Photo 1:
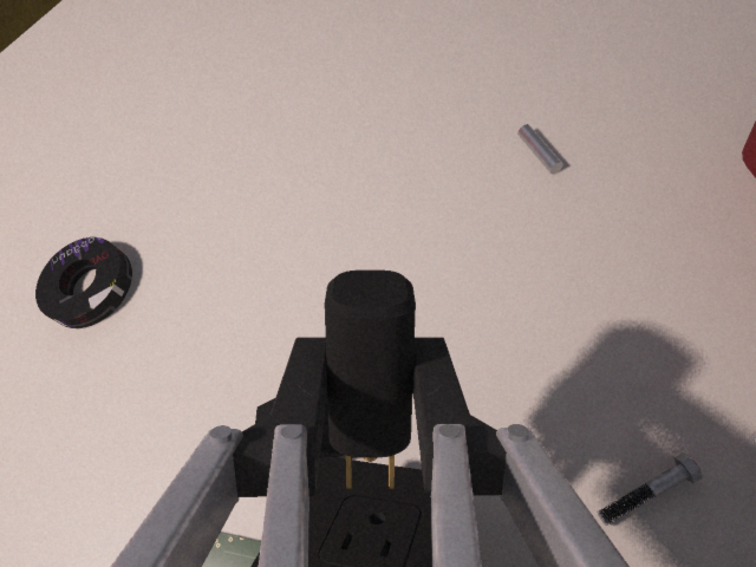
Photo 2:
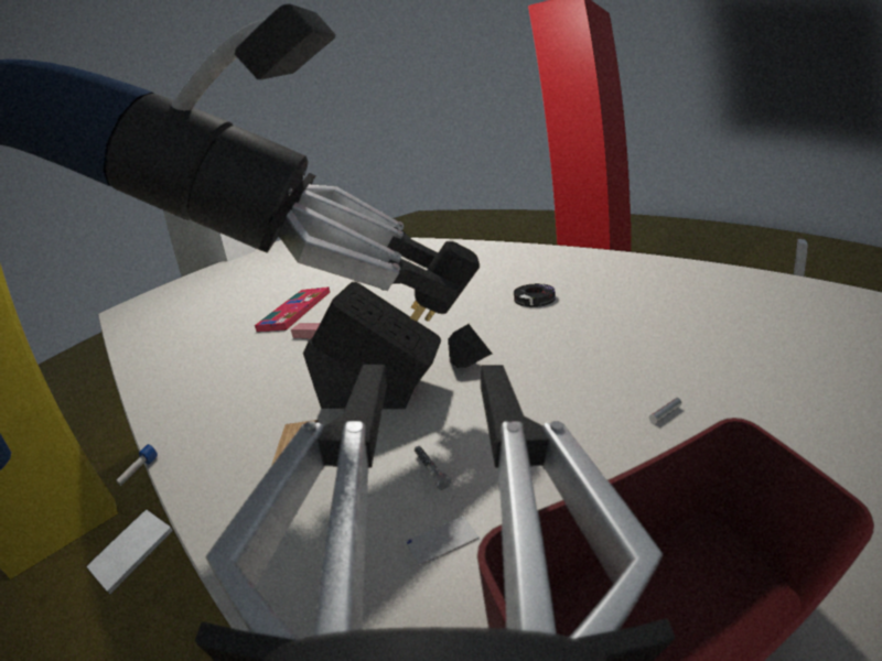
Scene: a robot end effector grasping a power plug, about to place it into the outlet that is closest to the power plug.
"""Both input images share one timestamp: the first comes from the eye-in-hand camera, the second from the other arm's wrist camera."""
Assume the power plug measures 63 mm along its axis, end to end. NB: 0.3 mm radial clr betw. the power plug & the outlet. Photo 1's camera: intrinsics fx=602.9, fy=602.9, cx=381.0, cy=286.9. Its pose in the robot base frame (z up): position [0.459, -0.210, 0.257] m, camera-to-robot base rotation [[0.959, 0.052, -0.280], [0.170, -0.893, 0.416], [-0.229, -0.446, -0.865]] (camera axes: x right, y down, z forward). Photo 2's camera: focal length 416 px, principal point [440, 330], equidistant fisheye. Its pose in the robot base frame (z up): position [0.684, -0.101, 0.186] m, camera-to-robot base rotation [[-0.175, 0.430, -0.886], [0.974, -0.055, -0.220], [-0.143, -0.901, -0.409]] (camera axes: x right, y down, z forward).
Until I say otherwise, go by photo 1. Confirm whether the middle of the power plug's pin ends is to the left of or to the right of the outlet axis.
right
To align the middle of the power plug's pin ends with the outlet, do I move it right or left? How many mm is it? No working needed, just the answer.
1.3 mm left
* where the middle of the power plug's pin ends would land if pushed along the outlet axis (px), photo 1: [374, 520]
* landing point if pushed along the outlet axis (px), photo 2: [406, 336]
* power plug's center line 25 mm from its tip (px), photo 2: [436, 292]
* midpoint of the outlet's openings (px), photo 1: [371, 531]
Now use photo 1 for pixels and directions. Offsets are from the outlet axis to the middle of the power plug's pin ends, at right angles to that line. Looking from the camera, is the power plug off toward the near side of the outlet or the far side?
Far side
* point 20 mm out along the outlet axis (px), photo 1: [367, 481]
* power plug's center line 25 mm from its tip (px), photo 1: [370, 403]
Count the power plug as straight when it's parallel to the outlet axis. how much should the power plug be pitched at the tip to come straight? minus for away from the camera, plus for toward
+2°
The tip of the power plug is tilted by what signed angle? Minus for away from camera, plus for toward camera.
-2°
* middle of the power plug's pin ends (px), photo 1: [370, 470]
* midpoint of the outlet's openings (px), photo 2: [401, 333]
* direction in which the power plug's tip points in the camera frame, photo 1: [-0.01, 0.91, 0.41]
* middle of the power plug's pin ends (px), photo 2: [419, 316]
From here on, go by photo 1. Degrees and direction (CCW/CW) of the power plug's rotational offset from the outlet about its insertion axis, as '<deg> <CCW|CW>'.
17 CCW
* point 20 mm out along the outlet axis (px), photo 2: [414, 314]
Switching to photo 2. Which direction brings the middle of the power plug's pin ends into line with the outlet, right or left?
left
